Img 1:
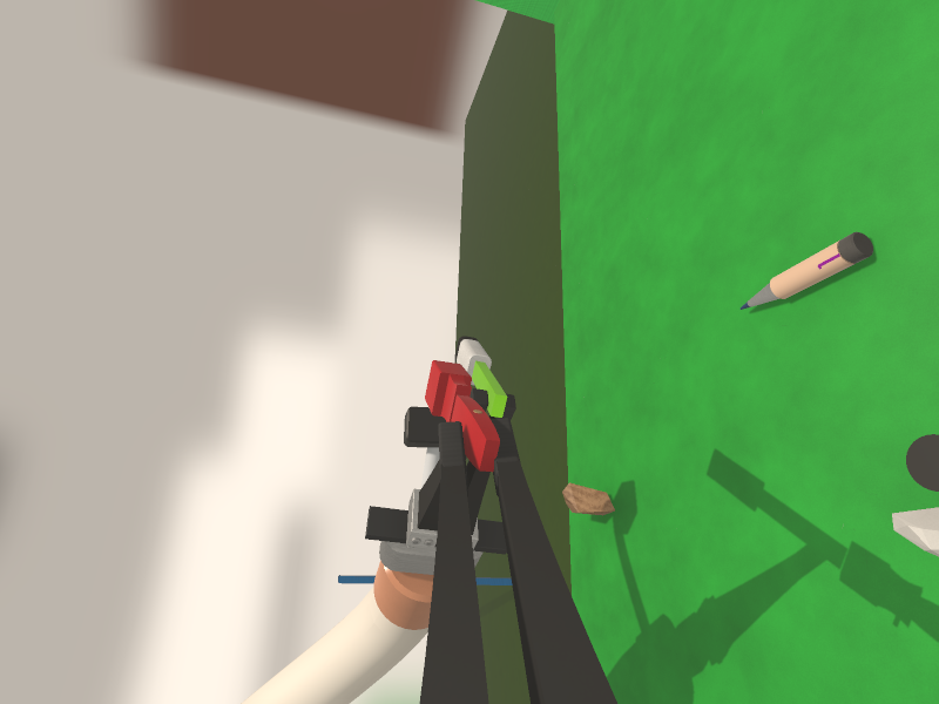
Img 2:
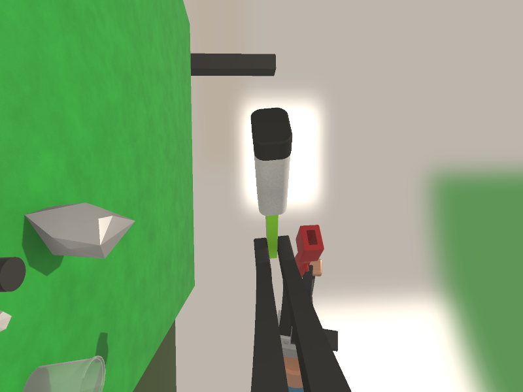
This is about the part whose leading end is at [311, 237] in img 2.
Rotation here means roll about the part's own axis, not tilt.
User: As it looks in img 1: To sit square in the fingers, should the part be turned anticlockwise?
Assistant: Yes
